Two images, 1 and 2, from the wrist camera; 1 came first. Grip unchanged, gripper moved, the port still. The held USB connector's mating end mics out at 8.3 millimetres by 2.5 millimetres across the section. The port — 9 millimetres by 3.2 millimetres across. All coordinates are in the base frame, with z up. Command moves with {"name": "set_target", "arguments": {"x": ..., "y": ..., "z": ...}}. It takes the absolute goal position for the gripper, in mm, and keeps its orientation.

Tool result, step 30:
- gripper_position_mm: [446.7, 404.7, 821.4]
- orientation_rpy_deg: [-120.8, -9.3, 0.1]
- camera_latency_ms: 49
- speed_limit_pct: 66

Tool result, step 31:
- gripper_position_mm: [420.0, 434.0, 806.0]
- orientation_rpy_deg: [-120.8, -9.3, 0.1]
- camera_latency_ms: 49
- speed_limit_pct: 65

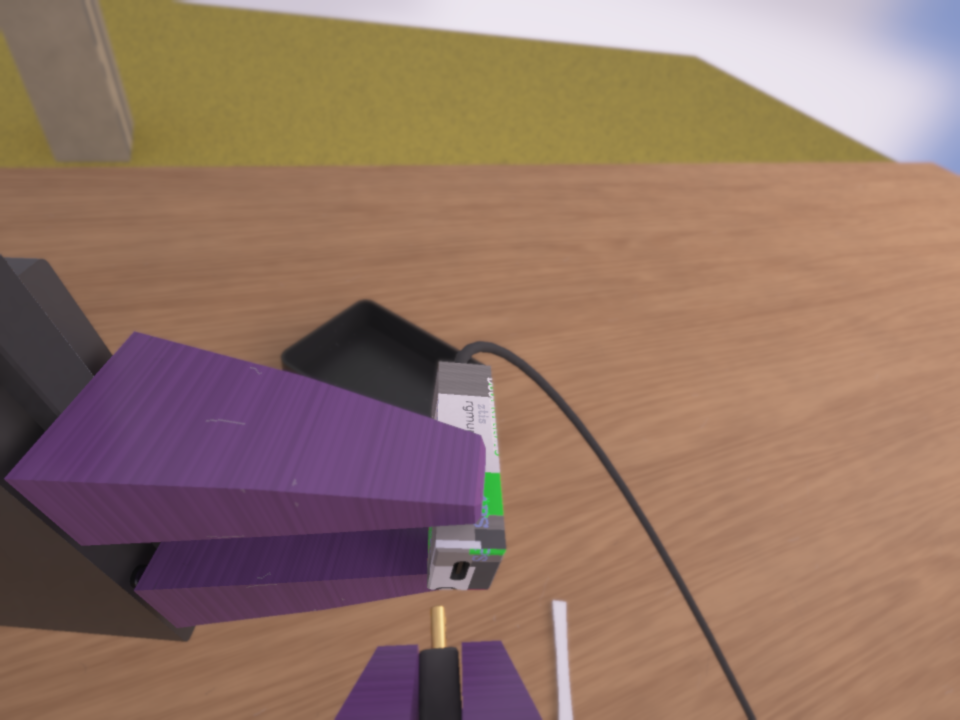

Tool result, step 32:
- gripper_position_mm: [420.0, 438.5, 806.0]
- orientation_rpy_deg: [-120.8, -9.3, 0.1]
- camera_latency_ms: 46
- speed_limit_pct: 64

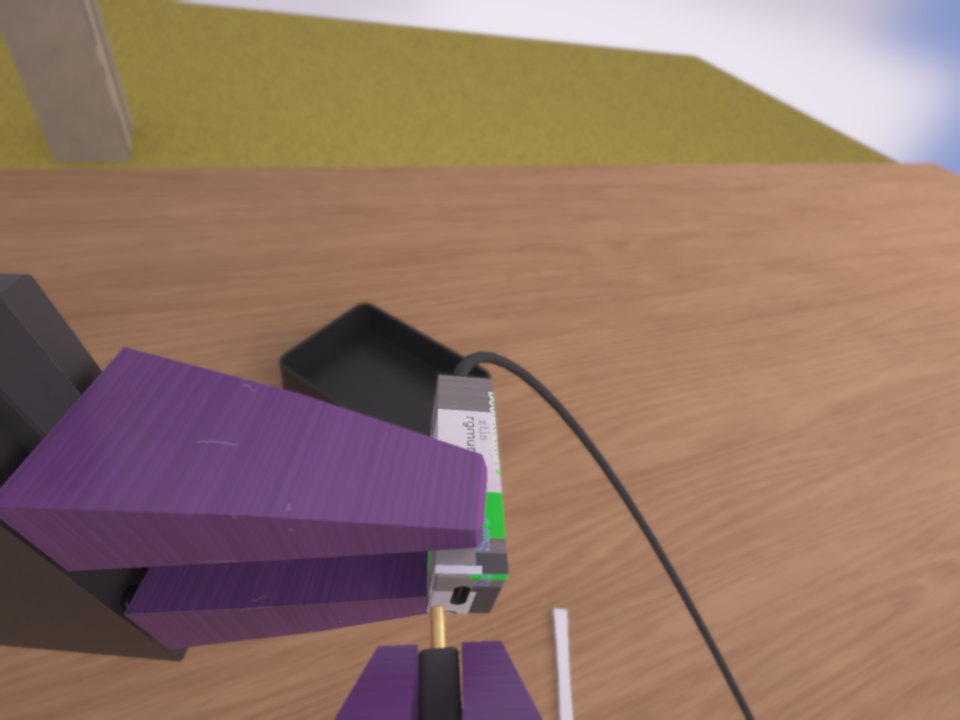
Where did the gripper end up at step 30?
[446.7, 404.7, 821.4]
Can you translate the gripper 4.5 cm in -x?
{"name": "set_target", "arguments": {"x": 375.0, "y": 438.5, "z": 806.0}}
